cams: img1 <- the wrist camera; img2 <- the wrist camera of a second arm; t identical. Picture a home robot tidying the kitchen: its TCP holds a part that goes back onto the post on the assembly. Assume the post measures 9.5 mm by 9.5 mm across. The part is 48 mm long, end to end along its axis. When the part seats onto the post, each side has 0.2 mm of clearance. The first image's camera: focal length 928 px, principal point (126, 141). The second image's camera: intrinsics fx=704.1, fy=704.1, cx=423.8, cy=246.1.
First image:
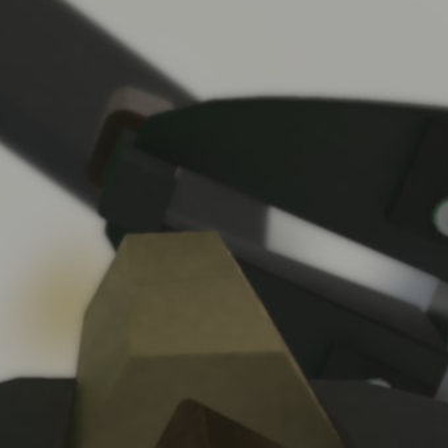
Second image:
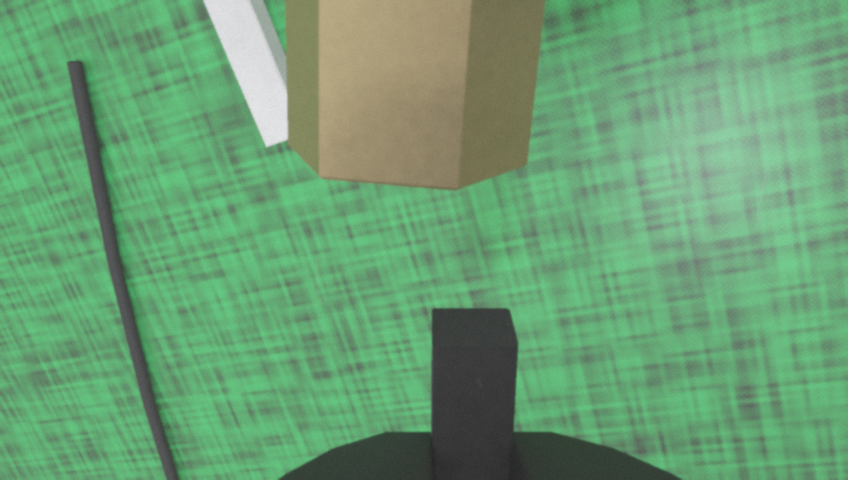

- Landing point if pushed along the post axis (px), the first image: (167, 262)
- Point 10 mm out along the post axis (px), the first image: (137, 213)
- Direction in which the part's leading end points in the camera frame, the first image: [-0.01, -0.09, 1.00]

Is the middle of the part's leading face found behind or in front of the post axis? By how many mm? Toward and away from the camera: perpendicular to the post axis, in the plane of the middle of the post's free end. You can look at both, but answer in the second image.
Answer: In front, 7.9 mm
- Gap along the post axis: 21.9 mm
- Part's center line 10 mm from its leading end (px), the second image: (410, 46)
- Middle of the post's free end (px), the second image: (473, 326)

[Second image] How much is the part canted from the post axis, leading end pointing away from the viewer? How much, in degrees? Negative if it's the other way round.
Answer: 0

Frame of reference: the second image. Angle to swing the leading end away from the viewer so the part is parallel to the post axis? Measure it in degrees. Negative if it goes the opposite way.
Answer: 0

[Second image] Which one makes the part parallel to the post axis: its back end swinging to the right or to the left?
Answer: Left

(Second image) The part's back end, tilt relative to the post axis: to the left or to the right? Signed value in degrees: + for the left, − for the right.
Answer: -3
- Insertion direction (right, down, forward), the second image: [0.00, 0.93, 0.37]
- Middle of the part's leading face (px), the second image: (405, 157)
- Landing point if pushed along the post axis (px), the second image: (407, 360)
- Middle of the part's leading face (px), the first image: (173, 308)

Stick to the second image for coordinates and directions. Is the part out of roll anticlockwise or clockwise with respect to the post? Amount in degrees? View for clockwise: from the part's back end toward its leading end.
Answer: Clockwise, 7 deg
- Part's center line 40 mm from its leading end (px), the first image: (201, 438)
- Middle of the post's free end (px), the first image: (137, 198)
